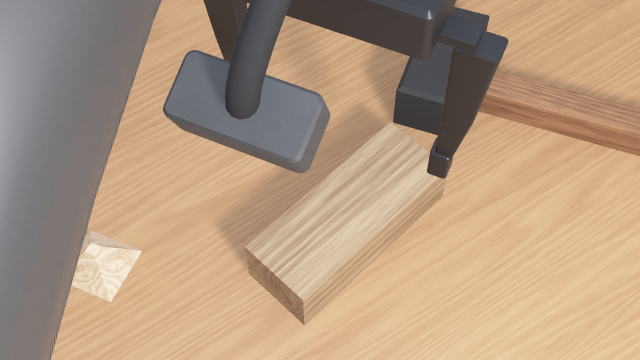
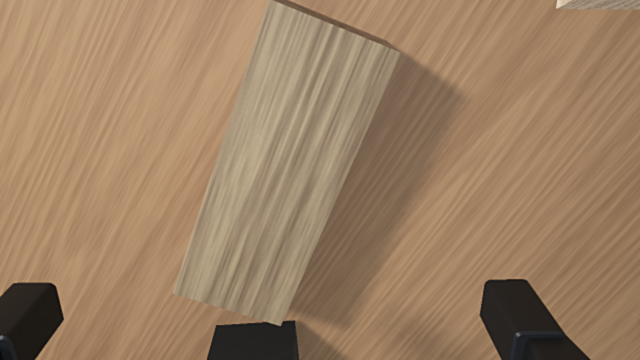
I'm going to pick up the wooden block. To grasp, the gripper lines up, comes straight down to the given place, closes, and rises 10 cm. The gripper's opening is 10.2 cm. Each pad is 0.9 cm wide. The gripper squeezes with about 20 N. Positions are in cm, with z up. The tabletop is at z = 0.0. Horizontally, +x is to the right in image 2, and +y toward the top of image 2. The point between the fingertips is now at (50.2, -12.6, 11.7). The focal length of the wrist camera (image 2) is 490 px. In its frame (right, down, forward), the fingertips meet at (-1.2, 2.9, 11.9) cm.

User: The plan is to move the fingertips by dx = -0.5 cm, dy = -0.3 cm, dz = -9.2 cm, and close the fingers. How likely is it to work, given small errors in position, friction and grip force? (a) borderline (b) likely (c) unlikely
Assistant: b

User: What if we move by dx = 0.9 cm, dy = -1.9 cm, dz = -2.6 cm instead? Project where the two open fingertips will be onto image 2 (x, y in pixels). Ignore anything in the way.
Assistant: (143, 300) and (475, 297)

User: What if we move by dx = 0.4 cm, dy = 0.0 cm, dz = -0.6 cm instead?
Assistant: (87, 287) and (488, 284)

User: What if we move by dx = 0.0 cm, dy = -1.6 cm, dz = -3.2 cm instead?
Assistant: (119, 282) and (442, 280)

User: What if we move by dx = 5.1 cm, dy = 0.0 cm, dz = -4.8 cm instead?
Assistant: (283, 212) and (586, 211)
